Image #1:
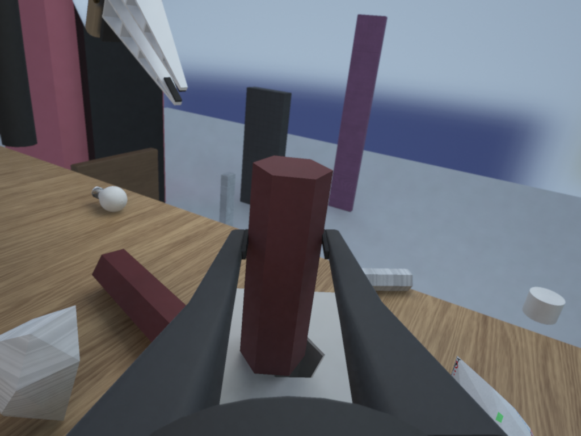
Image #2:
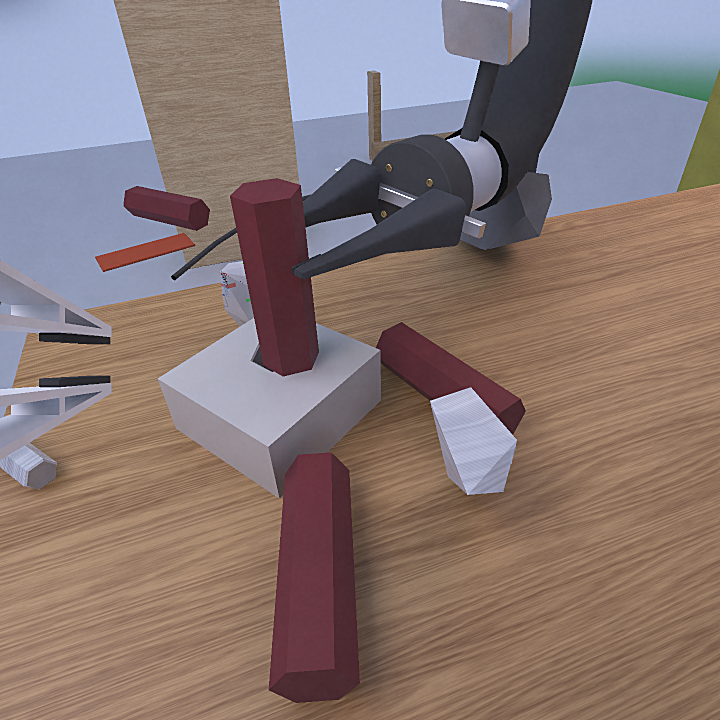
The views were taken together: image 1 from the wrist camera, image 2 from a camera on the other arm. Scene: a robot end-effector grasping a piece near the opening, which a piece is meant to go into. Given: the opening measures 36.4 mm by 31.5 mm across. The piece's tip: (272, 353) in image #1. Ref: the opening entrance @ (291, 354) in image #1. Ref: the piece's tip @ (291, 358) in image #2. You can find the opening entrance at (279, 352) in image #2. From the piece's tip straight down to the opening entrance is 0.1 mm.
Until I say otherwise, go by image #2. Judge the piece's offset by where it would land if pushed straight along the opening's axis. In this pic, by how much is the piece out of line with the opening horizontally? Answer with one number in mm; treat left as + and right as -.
-6.7 mm
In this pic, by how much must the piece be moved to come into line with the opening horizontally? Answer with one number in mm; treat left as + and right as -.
+6.7 mm
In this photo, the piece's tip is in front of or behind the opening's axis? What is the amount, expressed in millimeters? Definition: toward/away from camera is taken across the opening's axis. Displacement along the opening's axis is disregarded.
in front, 8.0 mm
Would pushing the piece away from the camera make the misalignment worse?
No
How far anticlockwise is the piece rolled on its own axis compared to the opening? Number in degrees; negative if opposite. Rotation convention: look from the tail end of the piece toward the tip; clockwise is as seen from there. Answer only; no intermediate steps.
-4
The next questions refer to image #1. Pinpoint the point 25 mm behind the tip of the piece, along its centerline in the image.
(276, 316)
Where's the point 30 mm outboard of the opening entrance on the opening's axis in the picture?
(297, 309)
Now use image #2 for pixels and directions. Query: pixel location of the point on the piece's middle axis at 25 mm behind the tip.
(286, 325)
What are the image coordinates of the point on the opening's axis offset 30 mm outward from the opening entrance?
(273, 313)
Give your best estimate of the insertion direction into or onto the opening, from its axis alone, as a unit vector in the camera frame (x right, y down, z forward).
[0.04, 0.78, 0.62]
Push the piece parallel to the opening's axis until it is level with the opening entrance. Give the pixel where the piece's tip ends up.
(291, 358)
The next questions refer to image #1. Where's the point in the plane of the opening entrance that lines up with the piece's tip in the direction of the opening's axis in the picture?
(272, 353)
